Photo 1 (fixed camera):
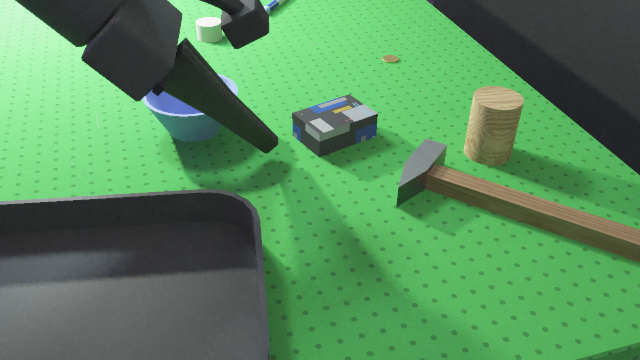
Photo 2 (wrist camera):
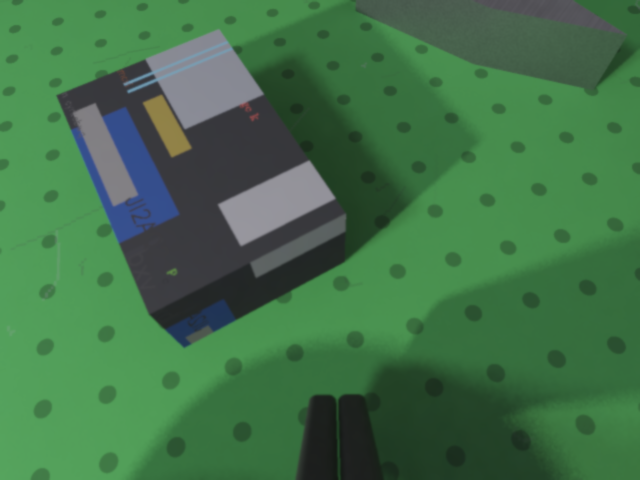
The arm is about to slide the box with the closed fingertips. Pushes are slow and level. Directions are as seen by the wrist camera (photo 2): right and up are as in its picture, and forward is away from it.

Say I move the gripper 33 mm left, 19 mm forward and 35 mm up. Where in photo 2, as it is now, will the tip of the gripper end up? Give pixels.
(198, 253)

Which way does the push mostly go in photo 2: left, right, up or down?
up

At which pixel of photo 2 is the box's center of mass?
(202, 180)

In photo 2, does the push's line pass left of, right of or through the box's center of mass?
Left of it

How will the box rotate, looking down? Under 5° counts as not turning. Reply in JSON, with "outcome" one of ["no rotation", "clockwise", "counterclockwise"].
{"outcome": "clockwise"}
